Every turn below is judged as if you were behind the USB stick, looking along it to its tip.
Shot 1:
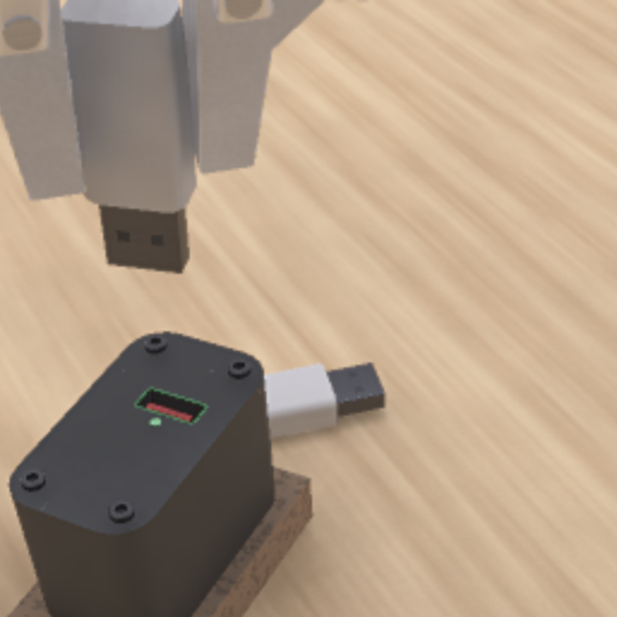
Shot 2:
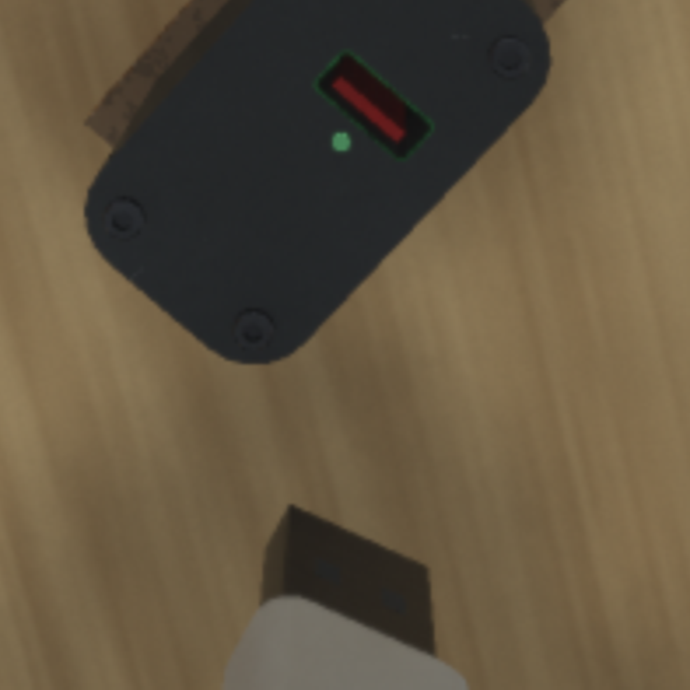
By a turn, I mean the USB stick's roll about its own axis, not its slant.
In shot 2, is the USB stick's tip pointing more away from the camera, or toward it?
Away
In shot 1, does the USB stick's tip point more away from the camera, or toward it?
Away
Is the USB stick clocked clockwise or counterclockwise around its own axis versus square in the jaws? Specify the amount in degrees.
27° clockwise
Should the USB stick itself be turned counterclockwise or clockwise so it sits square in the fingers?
Counterclockwise
